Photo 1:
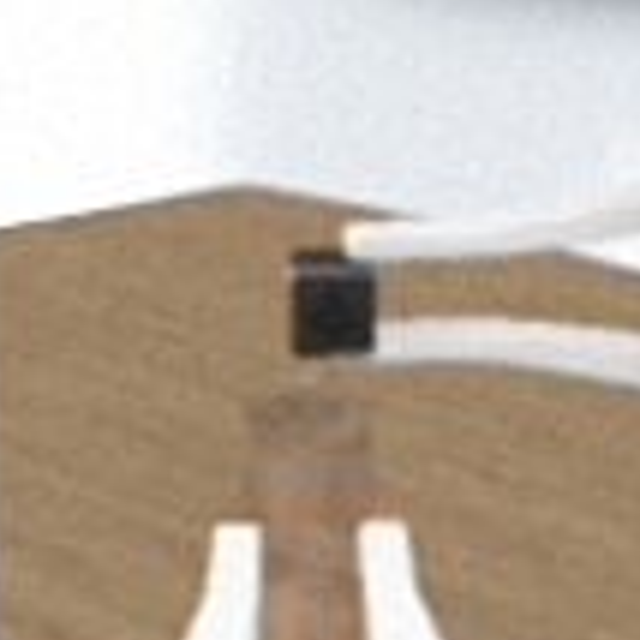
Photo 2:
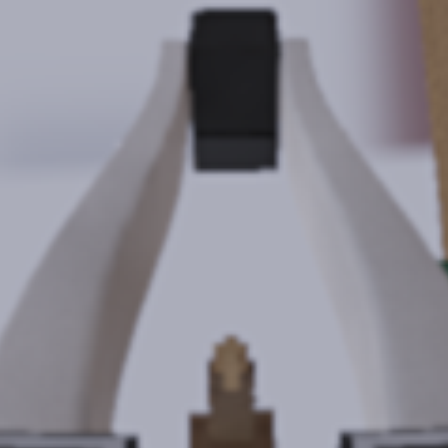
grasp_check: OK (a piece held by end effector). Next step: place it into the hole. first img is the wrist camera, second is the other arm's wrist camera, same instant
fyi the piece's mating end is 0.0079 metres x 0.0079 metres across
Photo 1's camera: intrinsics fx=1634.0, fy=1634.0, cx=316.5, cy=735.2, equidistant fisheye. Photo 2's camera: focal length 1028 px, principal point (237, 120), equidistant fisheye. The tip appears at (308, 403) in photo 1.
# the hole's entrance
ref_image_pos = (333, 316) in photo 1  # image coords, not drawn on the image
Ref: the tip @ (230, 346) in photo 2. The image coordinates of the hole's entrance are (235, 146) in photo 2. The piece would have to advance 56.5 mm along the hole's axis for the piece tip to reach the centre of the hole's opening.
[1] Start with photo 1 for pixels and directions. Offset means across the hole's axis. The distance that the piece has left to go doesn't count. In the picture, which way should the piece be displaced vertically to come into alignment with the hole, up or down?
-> Down
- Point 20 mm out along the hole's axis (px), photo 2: (236, 232)
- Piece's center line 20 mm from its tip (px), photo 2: (231, 405)
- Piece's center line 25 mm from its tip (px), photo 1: (309, 461)
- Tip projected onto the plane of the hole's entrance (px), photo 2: (227, 131)

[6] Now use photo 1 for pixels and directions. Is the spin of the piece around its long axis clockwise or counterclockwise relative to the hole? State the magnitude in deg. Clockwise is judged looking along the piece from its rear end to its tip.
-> Unclear from this view: probably between 23 degrees clockwise and 7 degrees counterclockwise. A closer look or another angle would help.
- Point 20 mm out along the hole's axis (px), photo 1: (335, 345)
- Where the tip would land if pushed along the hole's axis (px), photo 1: (306, 308)
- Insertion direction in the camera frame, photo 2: [-0.01, -0.82, -0.58]

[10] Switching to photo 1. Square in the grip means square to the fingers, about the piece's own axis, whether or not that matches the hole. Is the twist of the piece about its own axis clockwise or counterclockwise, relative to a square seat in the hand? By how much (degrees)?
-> Hard to tell from this view: probably between 5 degrees clockwise and 26 degrees counterclockwise. I'd look again from closer, or from another side.
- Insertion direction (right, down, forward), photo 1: [-0.01, -0.48, 0.88]
